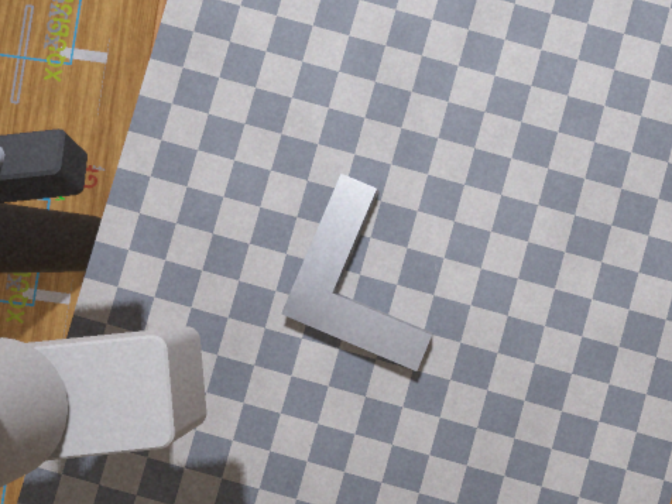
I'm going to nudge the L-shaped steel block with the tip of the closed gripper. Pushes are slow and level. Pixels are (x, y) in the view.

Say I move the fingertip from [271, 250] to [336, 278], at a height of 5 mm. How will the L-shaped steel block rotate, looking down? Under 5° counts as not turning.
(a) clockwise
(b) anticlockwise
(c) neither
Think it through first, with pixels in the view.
In the view, it goes mostly right.
The center of mass is at [349, 284].
The push's line passes through the center of mass.
Pushing right, through the center of mass, slides it with almost no turn.
Answer: c
